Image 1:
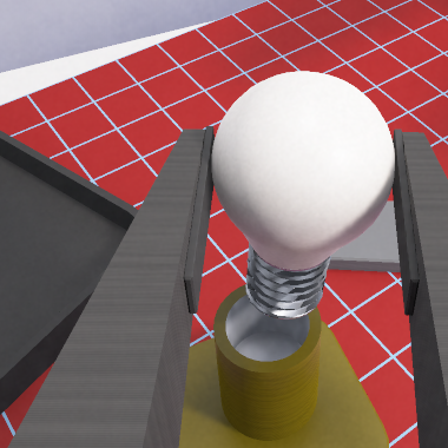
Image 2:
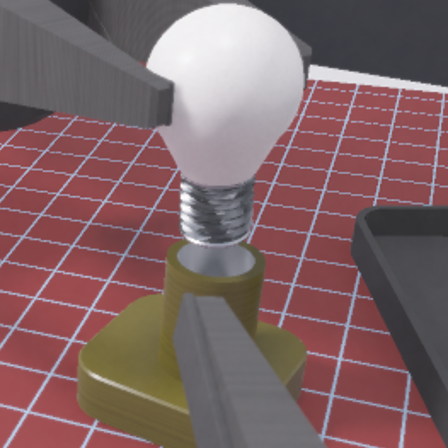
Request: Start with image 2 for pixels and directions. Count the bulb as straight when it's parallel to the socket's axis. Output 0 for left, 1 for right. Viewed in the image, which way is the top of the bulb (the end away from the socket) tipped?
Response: 0
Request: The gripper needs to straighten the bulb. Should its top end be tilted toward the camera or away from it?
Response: away
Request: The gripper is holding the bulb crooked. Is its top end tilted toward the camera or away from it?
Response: toward
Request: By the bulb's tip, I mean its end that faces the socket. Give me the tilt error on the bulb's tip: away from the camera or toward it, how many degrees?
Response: Away from the camera, 5°
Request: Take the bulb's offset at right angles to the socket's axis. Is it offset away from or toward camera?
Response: Toward
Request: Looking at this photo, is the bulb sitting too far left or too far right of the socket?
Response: It's sitting too far left.
